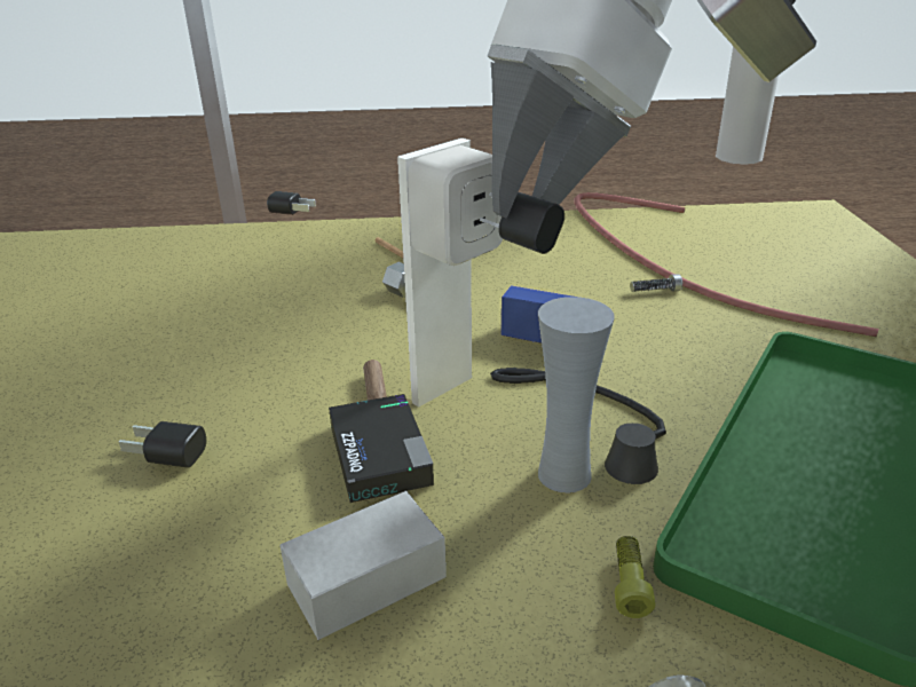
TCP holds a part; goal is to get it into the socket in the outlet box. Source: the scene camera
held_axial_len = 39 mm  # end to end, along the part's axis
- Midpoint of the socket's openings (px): (479, 209)
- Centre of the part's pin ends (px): (488, 208)
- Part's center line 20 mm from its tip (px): (518, 218)
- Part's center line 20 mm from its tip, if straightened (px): (518, 218)
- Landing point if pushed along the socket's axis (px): (483, 206)

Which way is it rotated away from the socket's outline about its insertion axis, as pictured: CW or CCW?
CW

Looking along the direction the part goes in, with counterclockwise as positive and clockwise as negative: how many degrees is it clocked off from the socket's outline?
-31°

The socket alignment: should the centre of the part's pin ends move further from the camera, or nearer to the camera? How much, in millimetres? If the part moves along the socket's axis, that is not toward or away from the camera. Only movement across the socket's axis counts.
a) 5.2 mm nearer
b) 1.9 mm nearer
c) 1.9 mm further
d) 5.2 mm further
b

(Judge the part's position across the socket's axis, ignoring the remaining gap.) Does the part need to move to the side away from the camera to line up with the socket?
No
